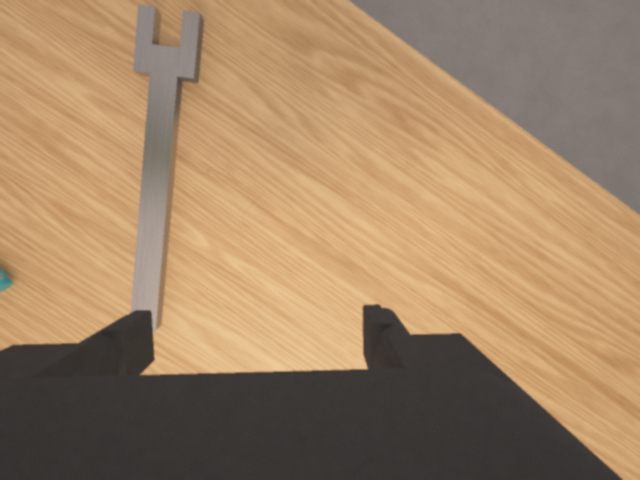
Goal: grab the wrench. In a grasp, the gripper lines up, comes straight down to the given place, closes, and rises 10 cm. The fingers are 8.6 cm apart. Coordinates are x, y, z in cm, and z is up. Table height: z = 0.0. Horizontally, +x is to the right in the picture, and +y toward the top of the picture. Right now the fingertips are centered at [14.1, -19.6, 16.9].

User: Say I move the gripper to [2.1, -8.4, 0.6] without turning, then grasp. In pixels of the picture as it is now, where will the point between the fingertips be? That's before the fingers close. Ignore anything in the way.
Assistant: [135, 127]

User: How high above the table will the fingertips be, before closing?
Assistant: 0.6 cm

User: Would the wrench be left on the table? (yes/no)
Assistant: no

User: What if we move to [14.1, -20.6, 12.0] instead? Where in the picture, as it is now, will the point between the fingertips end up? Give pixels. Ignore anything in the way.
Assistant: [271, 321]

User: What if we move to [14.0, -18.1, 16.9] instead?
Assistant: [255, 295]

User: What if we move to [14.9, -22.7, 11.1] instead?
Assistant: [289, 351]

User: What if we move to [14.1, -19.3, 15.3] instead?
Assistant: [263, 314]

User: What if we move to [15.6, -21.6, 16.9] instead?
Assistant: [294, 378]

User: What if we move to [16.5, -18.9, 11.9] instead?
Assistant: [316, 288]

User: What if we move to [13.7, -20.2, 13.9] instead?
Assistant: [260, 323]
